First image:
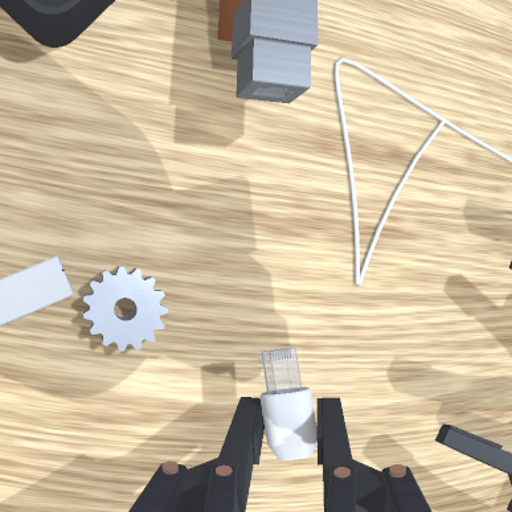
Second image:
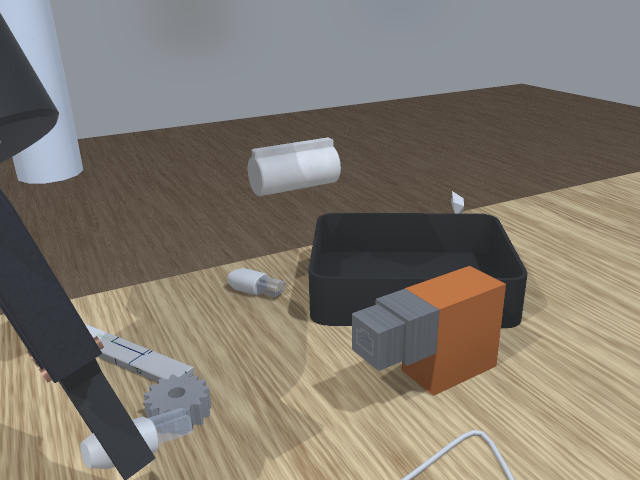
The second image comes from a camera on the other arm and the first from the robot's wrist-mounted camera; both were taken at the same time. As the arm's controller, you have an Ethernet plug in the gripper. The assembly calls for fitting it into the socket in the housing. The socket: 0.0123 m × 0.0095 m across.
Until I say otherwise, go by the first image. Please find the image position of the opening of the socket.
(272, 93)

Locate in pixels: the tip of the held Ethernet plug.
(278, 349)

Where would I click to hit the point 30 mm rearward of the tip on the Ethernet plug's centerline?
(291, 431)

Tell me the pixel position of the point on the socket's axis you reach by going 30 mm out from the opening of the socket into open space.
(271, 175)

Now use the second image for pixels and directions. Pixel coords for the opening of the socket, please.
(364, 342)

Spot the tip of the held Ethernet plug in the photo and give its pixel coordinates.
(185, 421)

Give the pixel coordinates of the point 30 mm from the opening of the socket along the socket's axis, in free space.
(310, 362)

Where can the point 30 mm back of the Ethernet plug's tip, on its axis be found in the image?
(111, 446)

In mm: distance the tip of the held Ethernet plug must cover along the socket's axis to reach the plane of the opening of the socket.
91.0 mm

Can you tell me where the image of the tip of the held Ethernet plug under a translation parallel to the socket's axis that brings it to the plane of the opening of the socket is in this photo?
(368, 349)

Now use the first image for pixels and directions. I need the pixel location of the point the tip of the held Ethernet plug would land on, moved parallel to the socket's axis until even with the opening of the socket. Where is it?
(277, 96)

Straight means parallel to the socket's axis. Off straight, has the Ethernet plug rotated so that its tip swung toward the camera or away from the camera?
Away from the camera

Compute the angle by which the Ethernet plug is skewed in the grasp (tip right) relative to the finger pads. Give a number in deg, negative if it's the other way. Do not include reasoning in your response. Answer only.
-8

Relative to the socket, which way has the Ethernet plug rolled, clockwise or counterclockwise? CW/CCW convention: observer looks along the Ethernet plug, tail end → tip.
counterclockwise

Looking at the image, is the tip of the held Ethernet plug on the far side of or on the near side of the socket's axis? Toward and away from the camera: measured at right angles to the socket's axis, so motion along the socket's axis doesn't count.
far side

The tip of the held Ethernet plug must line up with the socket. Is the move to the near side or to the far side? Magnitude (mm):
near side, 3.5 mm

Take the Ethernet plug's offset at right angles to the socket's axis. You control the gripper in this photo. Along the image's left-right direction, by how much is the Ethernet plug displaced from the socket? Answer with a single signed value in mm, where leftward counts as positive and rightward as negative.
-2.0 mm

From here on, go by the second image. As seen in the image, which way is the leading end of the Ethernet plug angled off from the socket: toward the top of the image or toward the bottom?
bottom

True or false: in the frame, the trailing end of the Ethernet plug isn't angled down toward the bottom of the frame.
True
